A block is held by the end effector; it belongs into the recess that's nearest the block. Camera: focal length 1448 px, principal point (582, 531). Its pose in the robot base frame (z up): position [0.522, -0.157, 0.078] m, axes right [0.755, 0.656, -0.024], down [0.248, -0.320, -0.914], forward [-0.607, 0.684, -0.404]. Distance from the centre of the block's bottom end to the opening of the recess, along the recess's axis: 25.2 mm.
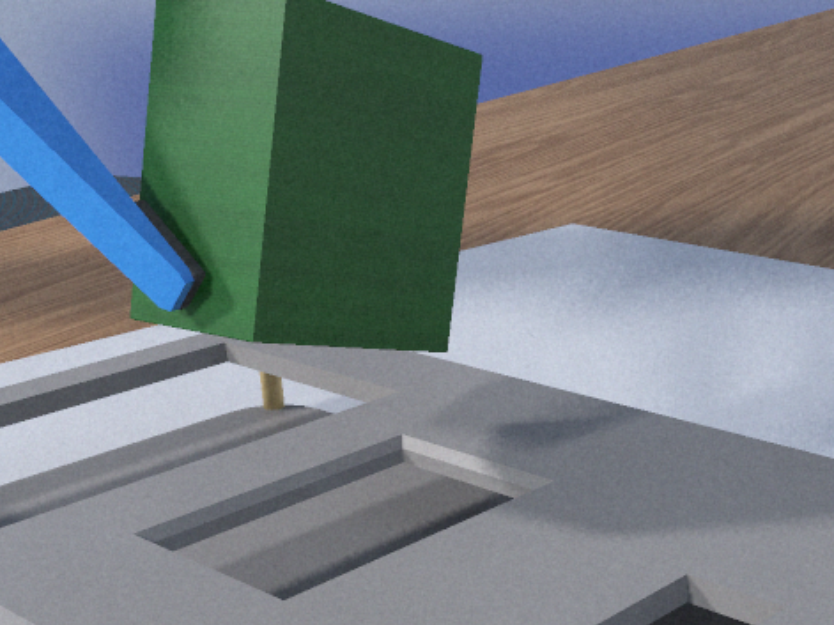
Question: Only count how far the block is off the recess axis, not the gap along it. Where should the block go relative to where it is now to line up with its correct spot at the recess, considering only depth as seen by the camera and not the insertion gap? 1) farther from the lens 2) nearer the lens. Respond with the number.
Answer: 2
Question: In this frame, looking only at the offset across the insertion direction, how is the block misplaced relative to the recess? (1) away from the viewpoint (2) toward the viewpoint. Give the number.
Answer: 1
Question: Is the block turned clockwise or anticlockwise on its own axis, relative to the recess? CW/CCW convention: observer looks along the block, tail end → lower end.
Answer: Anticlockwise
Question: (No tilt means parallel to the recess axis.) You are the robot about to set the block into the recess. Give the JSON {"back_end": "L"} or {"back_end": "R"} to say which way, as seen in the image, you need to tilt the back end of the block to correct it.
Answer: {"back_end": "L"}
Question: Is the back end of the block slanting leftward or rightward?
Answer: It slants rightward.
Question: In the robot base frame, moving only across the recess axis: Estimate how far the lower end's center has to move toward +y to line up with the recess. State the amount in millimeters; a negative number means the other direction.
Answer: -3.6
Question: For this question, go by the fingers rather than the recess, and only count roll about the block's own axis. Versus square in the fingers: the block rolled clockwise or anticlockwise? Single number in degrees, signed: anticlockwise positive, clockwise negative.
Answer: 0
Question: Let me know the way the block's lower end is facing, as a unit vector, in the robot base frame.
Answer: [0.04, -0.29, -0.96]
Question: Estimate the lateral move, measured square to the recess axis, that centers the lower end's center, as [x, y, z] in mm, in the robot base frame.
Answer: [14.1, -3.6, 0.0]
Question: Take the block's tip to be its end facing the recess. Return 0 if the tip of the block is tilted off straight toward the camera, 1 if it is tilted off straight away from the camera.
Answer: 0
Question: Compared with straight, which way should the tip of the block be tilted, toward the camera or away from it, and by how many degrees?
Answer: Away from the camera, 12°
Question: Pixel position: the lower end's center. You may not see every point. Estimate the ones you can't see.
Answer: (296, 337)
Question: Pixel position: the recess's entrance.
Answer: (350, 506)
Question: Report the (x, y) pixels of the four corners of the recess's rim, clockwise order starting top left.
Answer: (149, 533), (401, 439), (539, 481), (285, 592)
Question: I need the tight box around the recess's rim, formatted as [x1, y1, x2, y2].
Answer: [149, 439, 539, 592]
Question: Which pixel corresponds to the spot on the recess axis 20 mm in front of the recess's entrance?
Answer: (339, 389)
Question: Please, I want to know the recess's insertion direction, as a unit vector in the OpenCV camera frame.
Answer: [0.02, 0.91, 0.40]
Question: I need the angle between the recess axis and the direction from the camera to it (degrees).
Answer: 68°
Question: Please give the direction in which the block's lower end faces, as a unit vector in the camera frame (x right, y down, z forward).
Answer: [-0.13, 0.98, 0.17]
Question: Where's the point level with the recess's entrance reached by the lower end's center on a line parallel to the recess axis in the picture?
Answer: (312, 480)
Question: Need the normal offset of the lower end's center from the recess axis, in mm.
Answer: 14.6 mm
